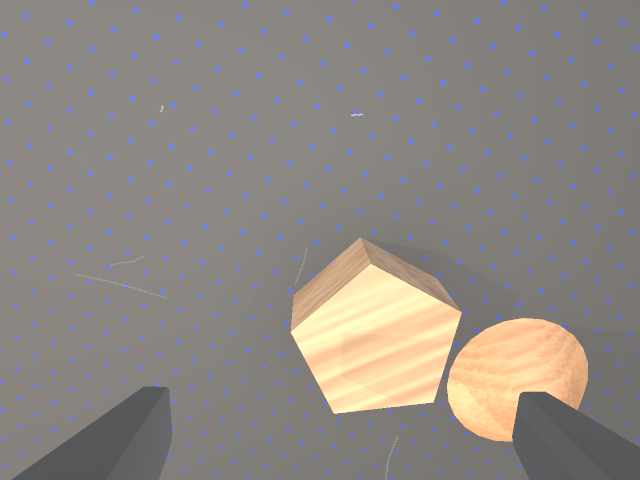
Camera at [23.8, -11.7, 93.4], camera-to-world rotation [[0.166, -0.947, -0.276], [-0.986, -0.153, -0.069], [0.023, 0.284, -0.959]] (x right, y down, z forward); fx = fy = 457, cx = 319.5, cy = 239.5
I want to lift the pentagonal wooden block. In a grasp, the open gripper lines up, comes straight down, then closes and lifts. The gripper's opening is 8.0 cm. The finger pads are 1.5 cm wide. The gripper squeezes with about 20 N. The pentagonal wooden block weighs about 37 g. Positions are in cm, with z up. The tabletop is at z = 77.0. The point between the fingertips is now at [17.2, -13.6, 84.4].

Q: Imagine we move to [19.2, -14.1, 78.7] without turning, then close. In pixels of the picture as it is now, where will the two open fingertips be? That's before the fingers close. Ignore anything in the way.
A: [238, 255] and [472, 260]

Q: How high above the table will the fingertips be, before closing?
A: 1.7 cm

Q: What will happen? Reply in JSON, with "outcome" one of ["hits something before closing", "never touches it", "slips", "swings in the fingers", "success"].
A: {"outcome": "slips"}
